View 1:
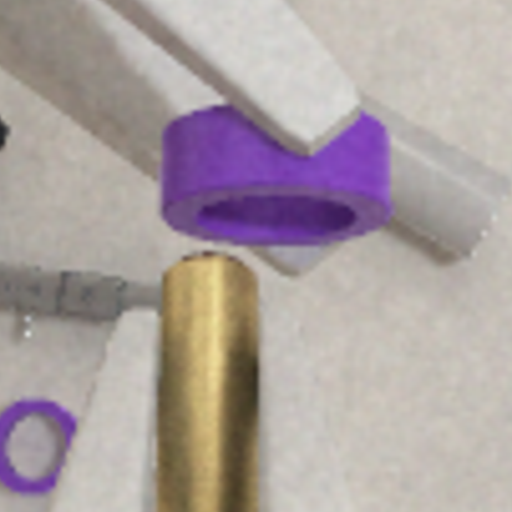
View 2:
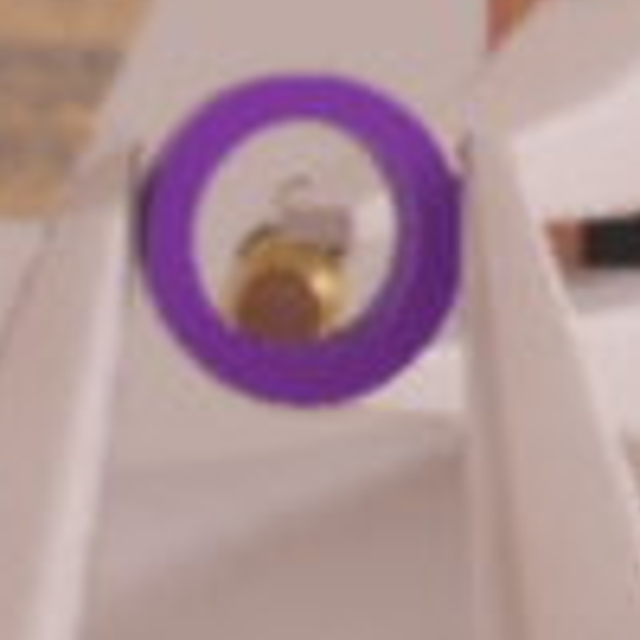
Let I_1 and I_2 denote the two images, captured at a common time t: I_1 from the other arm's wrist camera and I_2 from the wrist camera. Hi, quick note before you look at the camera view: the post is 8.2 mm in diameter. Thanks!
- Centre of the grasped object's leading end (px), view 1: (275, 218)
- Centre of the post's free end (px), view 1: (209, 267)
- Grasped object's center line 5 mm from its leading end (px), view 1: (275, 164)
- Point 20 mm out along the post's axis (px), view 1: (212, 74)
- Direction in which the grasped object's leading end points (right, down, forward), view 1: [0.00, 0.91, -0.41]
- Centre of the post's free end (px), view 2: (278, 313)
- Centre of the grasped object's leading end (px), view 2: (288, 230)
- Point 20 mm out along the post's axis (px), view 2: (267, 348)
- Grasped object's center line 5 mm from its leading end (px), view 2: (301, 235)
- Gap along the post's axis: 4.5 mm
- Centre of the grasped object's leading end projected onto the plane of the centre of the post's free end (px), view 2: (289, 226)
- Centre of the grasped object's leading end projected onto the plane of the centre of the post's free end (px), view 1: (276, 264)

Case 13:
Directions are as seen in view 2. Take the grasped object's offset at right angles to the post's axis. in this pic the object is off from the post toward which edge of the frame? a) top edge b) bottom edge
a

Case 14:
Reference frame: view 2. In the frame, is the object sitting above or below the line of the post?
Above

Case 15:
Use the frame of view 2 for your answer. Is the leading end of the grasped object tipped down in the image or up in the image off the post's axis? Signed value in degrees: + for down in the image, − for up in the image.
0

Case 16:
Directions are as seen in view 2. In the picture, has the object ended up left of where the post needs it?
No

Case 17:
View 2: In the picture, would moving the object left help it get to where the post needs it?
Yes

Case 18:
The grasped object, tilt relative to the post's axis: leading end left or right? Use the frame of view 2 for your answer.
Left

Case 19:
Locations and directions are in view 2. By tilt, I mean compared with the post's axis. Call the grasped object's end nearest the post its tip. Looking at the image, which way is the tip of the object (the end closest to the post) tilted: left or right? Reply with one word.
left

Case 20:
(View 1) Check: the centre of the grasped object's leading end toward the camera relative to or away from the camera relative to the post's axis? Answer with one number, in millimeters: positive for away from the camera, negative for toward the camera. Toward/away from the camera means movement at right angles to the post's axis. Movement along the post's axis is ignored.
-0.6
